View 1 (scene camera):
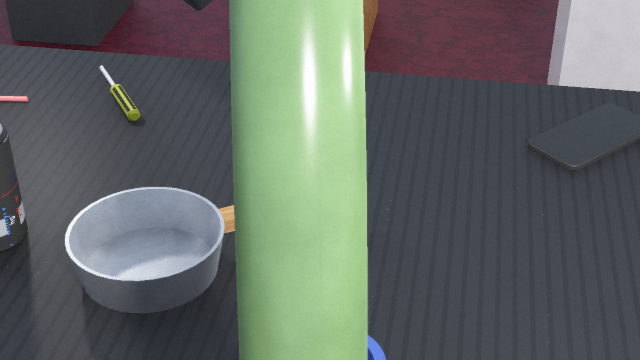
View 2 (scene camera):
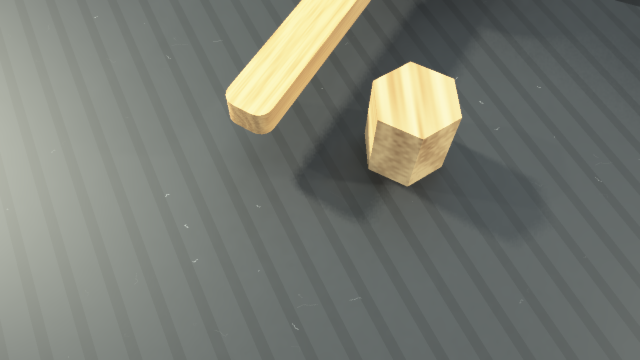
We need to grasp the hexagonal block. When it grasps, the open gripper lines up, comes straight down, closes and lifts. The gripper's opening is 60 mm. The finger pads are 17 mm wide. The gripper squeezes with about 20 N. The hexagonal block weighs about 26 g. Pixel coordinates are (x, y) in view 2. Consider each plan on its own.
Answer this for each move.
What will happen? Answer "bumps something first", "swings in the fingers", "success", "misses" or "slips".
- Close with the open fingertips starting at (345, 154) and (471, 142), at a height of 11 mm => success
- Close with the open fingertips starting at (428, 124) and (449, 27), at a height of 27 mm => bumps something first
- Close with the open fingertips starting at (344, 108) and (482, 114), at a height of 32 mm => success
